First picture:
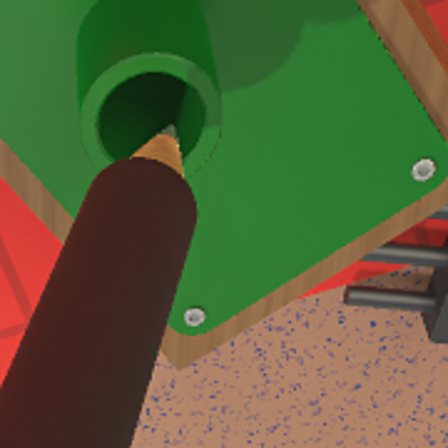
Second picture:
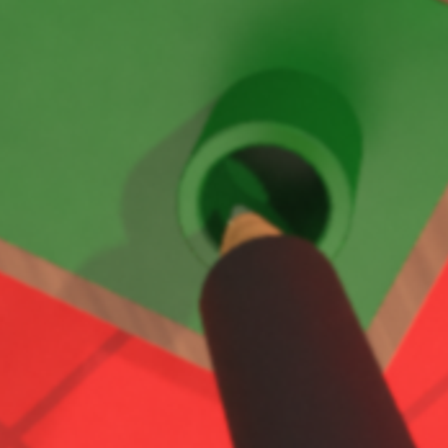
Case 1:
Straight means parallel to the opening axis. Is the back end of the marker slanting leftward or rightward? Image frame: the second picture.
It slants rightward.
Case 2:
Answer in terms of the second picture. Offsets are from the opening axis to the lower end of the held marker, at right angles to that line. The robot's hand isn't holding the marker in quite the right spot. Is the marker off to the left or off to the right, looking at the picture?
It's off to the left.
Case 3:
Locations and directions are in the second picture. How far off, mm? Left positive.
3 mm
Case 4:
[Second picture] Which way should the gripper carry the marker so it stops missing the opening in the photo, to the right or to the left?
It should carry it to the right.
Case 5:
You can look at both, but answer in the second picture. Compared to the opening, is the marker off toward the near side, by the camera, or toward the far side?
Toward the far side, 1 mm.
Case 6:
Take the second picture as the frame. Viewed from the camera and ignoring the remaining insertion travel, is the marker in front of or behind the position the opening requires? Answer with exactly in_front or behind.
behind
